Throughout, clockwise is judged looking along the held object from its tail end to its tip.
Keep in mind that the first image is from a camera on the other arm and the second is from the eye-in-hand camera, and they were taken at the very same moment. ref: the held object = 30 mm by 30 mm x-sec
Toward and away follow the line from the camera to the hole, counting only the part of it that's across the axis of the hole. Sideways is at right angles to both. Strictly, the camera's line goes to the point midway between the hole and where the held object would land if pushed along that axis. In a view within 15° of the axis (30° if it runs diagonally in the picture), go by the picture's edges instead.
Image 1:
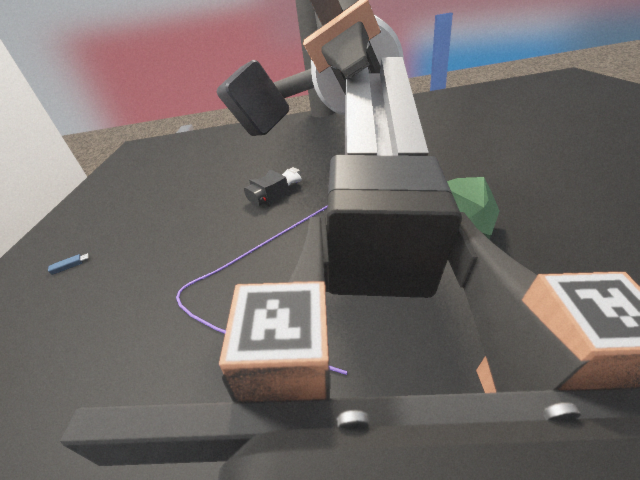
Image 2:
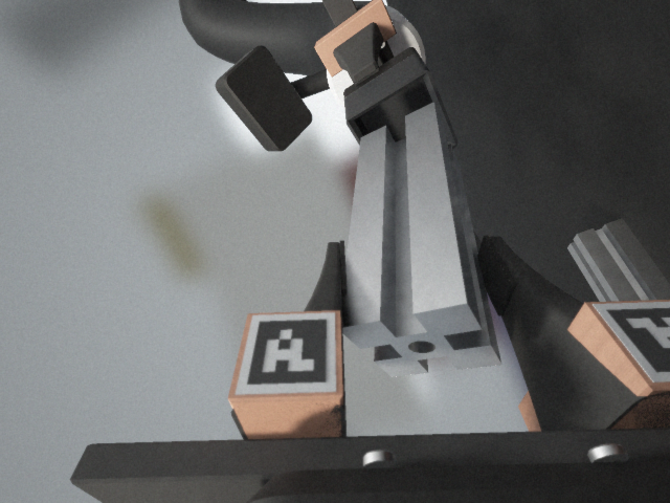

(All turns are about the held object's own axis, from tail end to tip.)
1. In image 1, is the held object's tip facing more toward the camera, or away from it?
toward
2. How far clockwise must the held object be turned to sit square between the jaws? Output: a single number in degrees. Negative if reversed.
30
